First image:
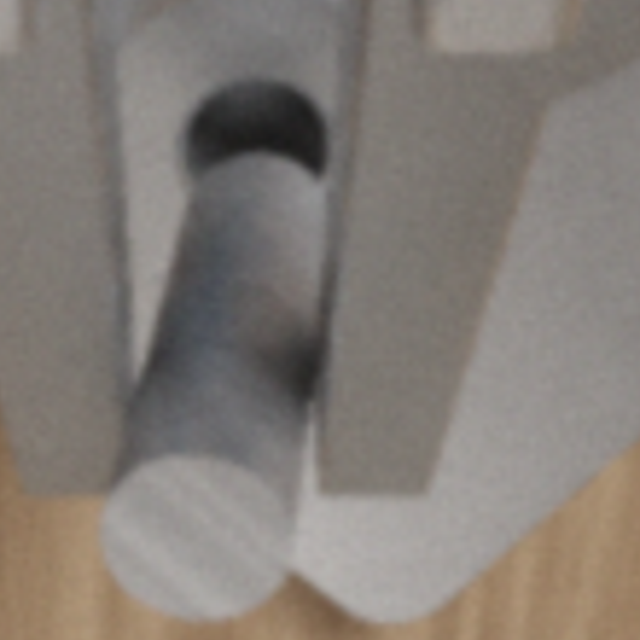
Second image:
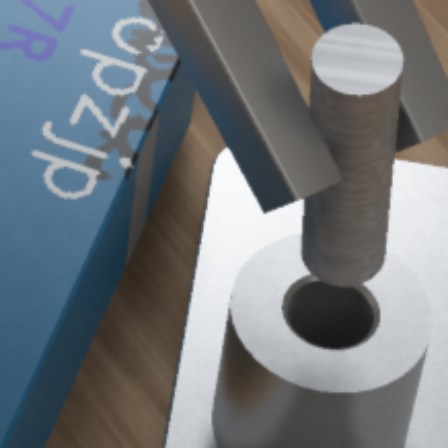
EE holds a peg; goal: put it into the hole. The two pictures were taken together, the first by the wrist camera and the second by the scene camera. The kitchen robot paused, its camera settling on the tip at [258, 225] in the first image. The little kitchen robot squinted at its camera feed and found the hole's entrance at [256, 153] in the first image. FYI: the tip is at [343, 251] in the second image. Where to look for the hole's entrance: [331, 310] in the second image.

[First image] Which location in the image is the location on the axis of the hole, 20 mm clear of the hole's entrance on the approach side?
[260, 264]
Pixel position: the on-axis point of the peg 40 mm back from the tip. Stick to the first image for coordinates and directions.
[200, 519]
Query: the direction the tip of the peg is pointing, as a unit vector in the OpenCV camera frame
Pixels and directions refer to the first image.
[0.12, -0.56, 0.82]
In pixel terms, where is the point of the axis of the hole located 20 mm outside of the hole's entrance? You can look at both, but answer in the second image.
[349, 220]
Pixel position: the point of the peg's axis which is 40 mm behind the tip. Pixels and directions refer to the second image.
[356, 69]
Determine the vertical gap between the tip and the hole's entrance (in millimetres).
13.3 mm
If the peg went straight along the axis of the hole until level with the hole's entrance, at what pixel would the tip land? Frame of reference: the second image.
[331, 311]
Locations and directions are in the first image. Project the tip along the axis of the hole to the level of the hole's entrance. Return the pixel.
[256, 153]
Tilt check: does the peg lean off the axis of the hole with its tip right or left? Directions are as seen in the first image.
right
